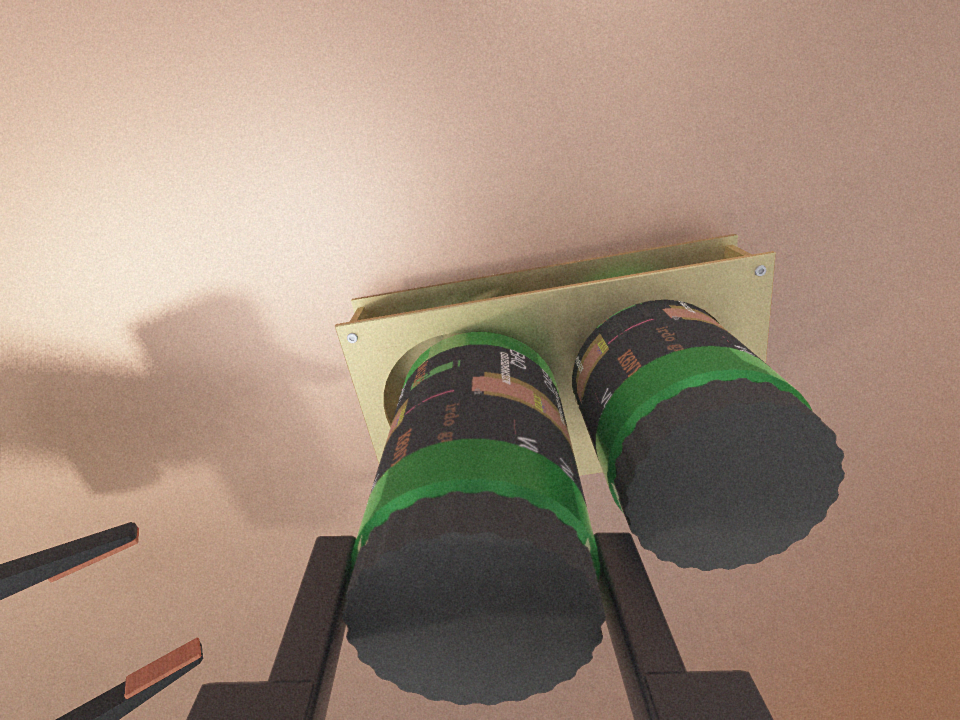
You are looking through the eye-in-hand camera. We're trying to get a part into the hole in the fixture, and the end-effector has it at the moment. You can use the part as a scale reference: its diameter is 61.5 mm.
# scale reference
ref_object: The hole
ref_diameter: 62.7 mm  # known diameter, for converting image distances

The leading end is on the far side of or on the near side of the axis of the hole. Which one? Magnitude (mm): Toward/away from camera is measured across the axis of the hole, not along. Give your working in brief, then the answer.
Leading end at (480, 401), hole at (461, 404)
Gap along the axis ≈ 2.3 mm
Pushed straight in, it lands at (480, 398)
Its miss has a component of 6.4 px to the near side
Scale that way ≈ 2.15 px/mm
Offset = 6.4 / 2.15 = 3.0 mm
Final answer: 3.0 mm to the near side
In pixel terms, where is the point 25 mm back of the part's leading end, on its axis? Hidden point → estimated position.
(479, 438)
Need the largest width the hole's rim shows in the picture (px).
155
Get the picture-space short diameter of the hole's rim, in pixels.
133
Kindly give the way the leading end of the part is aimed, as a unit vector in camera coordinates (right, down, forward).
[0.02, -0.45, 0.89]
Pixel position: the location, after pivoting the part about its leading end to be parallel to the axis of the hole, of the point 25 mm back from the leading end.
(481, 437)
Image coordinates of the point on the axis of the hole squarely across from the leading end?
(461, 407)
